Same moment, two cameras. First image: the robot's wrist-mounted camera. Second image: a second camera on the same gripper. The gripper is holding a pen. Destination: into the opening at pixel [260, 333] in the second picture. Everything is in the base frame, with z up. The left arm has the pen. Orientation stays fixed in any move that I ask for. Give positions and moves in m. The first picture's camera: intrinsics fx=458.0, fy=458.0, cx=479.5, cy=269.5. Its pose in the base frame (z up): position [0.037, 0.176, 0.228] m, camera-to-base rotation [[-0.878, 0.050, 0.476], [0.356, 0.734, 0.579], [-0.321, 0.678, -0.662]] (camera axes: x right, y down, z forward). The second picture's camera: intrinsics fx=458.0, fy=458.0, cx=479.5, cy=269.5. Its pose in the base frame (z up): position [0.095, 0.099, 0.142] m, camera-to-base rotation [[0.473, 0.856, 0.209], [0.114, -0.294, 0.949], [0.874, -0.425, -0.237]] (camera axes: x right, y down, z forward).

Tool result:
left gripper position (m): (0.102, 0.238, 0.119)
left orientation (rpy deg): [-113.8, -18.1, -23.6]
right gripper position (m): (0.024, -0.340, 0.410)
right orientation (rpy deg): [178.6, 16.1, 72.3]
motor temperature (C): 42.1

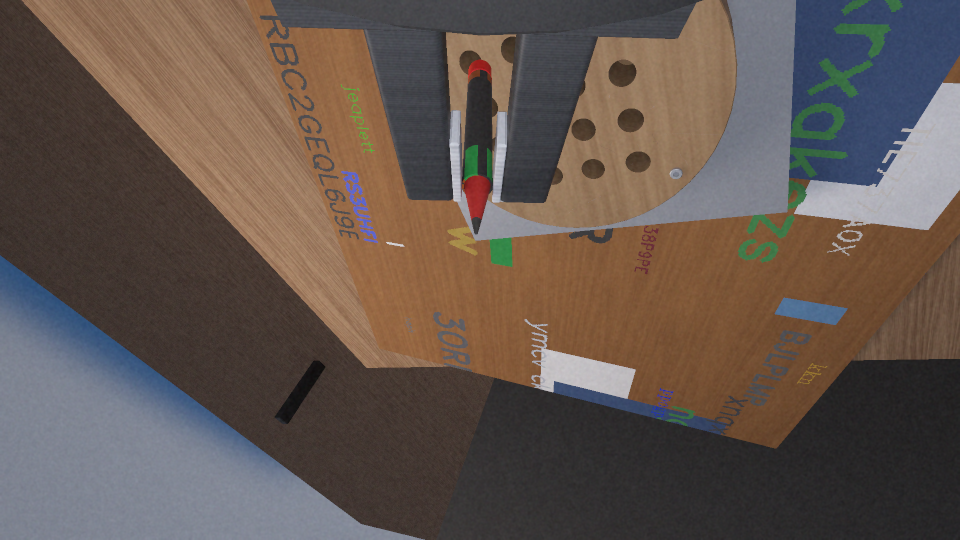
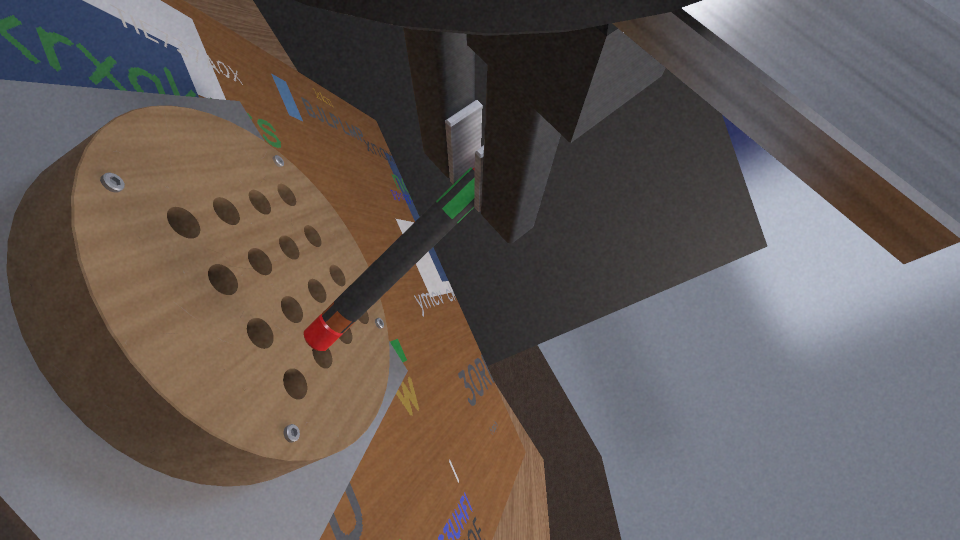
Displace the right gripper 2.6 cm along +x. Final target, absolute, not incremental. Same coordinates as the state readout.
(0.050, -0.340, 0.410)
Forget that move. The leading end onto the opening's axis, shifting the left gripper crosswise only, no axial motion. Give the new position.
(0.092, 0.238, 0.119)
